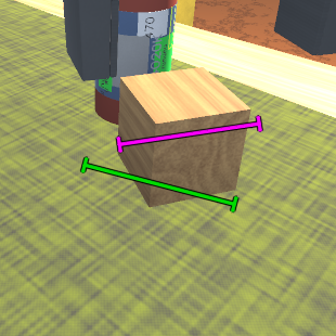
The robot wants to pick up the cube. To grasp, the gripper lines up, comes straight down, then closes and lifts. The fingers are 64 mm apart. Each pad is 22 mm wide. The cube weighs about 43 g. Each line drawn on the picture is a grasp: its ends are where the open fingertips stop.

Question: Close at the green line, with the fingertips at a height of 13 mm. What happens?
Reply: It slips out as the fingers close.
